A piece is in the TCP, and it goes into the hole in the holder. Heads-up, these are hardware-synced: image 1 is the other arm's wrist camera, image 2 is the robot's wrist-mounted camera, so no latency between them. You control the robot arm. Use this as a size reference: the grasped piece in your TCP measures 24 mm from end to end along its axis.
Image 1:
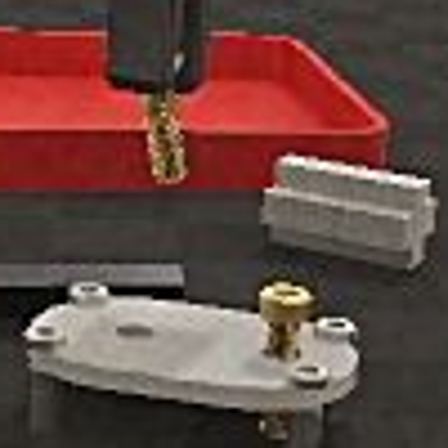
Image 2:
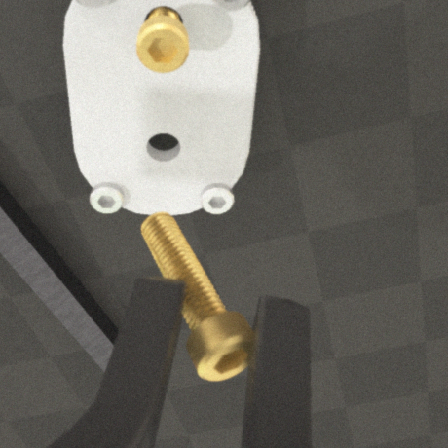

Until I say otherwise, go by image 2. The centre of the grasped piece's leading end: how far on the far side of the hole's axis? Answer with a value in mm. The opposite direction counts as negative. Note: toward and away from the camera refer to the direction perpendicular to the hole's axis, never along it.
-4.2
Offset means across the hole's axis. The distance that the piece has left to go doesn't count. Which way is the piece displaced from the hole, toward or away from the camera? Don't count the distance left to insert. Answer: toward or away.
toward
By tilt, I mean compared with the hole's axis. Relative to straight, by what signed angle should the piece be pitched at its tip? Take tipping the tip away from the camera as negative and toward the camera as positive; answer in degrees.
-3°
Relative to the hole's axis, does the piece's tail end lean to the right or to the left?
right
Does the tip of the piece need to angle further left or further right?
Further right
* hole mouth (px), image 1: (135, 331)
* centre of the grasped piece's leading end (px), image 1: (169, 174)
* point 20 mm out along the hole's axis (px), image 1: (140, 208)
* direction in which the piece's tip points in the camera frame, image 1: [0.09, 0.73, 0.68]
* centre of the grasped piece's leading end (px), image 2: (156, 224)
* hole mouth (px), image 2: (163, 147)
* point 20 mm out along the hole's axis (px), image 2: (161, 220)
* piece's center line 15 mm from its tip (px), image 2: (200, 304)
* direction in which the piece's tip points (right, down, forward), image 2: [-0.41, -0.57, 0.71]
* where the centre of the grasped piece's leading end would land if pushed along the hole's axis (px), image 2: (160, 127)
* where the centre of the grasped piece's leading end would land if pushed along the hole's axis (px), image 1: (162, 334)
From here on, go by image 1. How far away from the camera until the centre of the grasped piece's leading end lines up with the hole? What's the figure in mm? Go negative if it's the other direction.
0.6
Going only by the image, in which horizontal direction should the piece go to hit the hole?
Leftward
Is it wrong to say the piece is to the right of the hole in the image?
No
